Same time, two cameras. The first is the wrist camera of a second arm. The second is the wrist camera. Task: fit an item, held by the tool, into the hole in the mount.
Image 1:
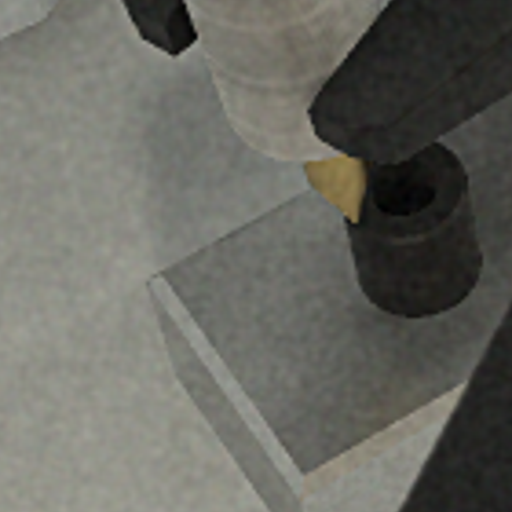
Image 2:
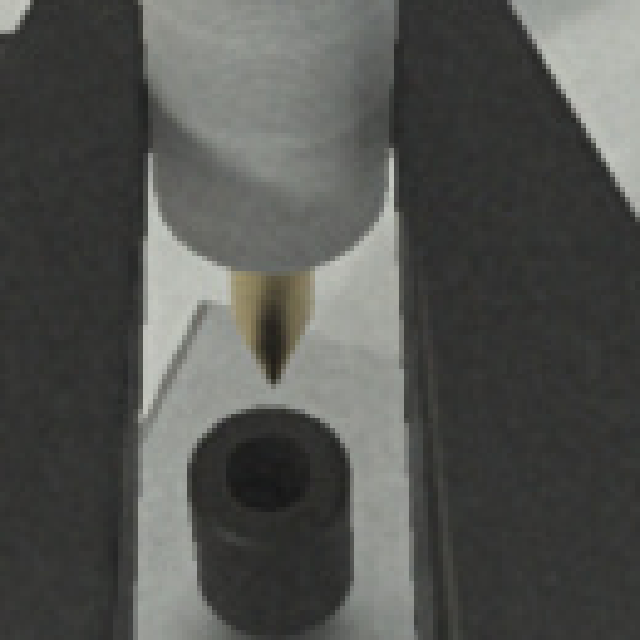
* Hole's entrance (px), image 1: [403, 187]
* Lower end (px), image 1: [355, 218]
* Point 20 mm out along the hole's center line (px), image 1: [372, 34]
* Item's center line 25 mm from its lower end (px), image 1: [292, 29]
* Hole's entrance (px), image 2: [268, 472]
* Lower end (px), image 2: [272, 380]
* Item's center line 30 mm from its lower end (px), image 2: [269, 18]
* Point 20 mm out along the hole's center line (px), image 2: [253, 267]
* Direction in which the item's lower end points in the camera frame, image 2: [-0.01, 0.67, 0.74]
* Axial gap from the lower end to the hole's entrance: 0.0019 m
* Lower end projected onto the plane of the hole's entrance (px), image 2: [273, 399]
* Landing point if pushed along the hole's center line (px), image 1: [358, 232]

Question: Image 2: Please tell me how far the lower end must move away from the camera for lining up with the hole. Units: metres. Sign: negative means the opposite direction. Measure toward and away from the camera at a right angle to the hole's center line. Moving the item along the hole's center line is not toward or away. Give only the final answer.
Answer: -0.0049

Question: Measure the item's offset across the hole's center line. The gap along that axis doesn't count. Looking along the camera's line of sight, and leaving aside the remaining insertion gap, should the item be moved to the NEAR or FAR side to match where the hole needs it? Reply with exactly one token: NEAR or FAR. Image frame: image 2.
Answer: NEAR

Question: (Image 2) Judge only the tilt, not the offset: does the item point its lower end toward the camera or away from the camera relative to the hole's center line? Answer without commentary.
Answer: Toward

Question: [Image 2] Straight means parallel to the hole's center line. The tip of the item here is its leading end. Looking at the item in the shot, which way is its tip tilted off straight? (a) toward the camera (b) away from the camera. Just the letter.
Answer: a

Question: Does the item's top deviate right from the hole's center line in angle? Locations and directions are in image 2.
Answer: Yes

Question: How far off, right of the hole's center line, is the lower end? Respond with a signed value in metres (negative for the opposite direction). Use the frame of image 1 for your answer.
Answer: -0.0039

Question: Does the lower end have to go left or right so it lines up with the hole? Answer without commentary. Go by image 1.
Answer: Right
